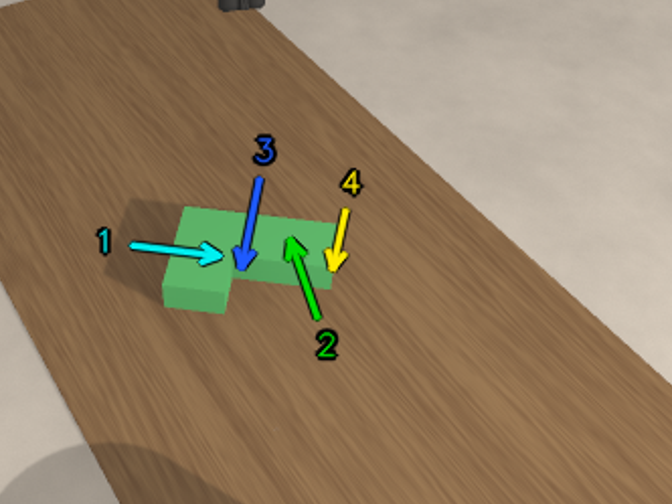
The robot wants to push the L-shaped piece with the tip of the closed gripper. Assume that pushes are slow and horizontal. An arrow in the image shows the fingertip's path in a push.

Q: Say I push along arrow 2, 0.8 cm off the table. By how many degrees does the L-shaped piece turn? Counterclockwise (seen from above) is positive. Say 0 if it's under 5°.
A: 43
